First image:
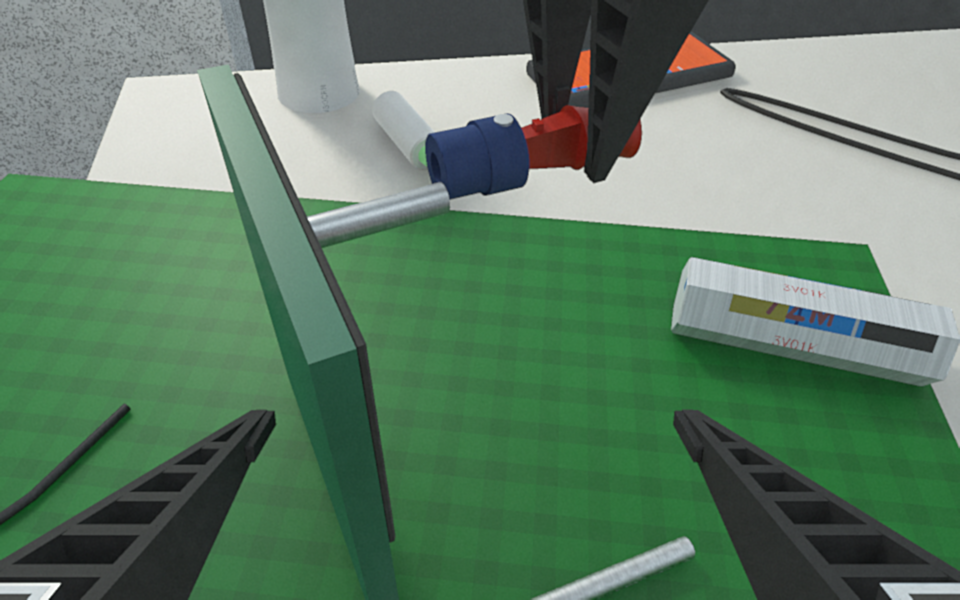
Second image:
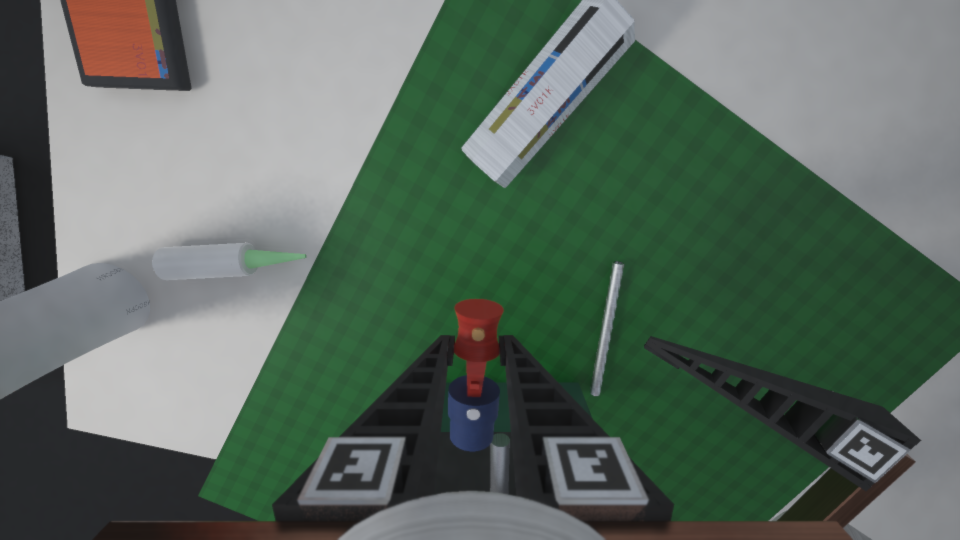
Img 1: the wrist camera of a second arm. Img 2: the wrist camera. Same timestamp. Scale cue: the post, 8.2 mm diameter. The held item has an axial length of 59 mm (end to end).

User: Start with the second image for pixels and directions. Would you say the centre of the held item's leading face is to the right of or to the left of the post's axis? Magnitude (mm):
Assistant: left, 12.3 mm

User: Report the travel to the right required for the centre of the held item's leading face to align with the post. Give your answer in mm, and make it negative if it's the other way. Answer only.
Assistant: 12.3

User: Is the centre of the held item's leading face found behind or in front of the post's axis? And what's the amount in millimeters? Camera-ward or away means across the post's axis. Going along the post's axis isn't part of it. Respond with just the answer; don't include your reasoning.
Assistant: in front, 0.8 mm

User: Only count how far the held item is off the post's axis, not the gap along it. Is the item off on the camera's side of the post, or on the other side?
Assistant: the camera's side

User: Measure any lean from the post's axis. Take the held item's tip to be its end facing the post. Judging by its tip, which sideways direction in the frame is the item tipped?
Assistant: Left

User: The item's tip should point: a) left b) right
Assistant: b
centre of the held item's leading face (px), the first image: (435, 167)
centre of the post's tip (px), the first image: (443, 197)
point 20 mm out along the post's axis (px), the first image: (512, 179)
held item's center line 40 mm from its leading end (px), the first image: (567, 139)
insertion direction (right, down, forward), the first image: [-0.90, 0.29, -0.31]
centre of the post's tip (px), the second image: (500, 440)
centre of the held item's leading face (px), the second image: (471, 435)
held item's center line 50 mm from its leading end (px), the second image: (477, 329)
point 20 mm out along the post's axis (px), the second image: (501, 400)
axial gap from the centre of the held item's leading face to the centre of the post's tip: 2.9 mm
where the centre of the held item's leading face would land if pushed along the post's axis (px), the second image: (471, 441)
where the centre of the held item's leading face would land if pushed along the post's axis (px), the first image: (425, 170)
